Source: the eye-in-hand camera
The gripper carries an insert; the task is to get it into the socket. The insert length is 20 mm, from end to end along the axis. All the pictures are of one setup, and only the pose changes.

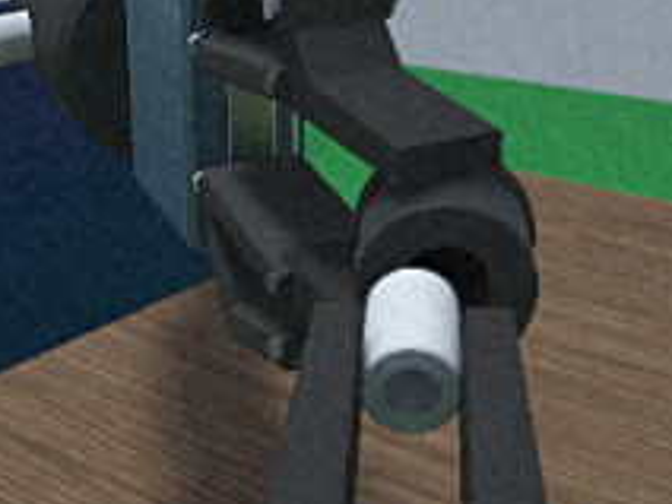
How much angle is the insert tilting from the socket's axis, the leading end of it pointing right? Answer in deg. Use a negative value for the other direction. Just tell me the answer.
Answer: 0
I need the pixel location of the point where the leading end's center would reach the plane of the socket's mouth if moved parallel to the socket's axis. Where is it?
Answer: (413, 283)

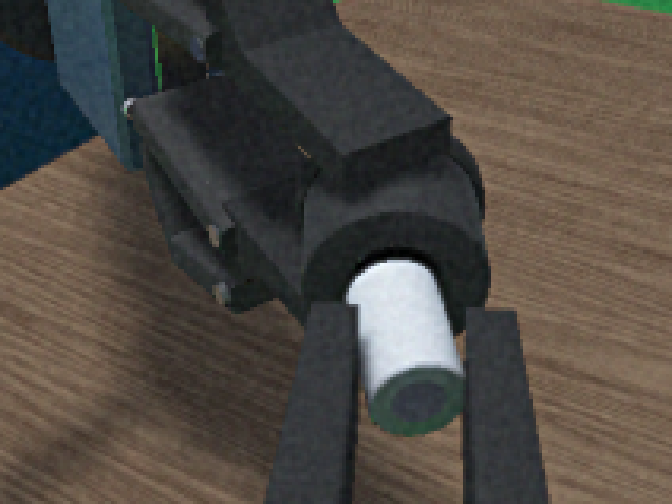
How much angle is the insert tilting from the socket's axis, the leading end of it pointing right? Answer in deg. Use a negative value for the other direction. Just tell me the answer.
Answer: -7
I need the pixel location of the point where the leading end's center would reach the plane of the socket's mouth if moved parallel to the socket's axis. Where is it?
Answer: (390, 276)

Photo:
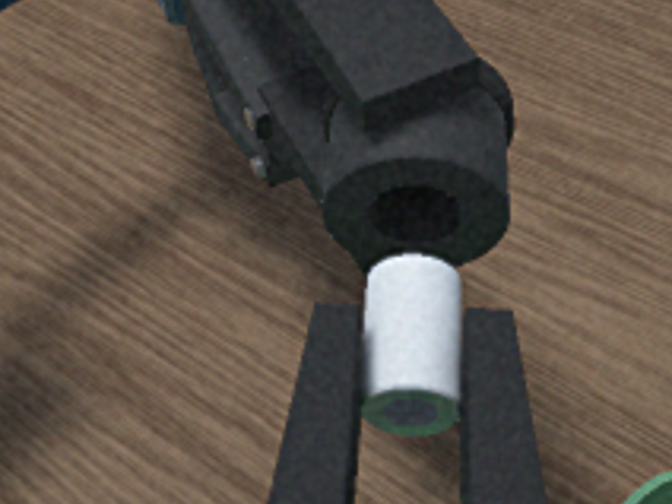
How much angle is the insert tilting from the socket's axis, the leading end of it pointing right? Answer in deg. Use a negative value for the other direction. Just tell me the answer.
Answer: 0
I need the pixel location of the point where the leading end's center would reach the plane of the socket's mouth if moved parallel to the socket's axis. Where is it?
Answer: (415, 219)

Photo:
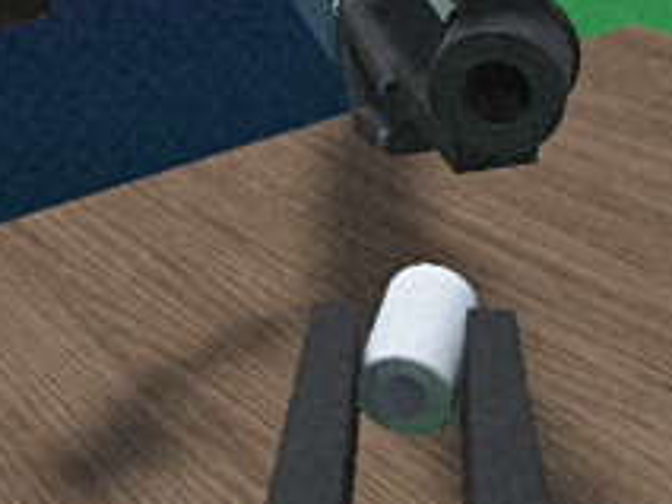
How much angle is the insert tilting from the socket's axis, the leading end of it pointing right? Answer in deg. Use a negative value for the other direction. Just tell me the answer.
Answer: 0
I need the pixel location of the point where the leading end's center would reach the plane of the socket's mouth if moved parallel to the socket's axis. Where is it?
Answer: (494, 103)
